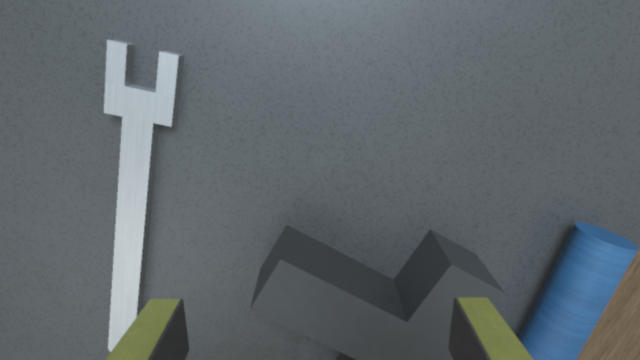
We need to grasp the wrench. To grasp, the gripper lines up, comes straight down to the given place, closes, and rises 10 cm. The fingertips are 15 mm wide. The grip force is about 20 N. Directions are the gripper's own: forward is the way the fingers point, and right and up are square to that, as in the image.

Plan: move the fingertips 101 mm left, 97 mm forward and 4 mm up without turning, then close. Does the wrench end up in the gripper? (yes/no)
yes
